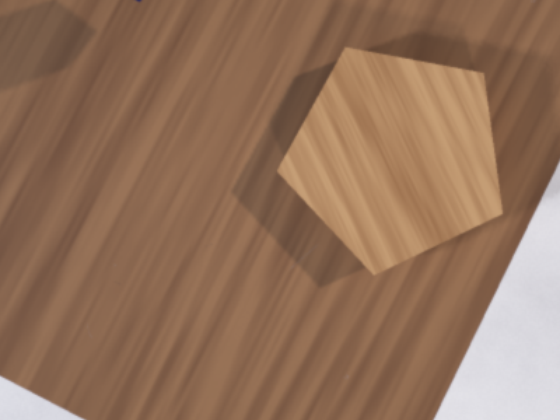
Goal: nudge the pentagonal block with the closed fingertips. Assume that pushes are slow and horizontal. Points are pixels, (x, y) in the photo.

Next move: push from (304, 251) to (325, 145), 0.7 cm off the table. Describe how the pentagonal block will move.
It slides, and turns clockwise by about 25° (seen from above).
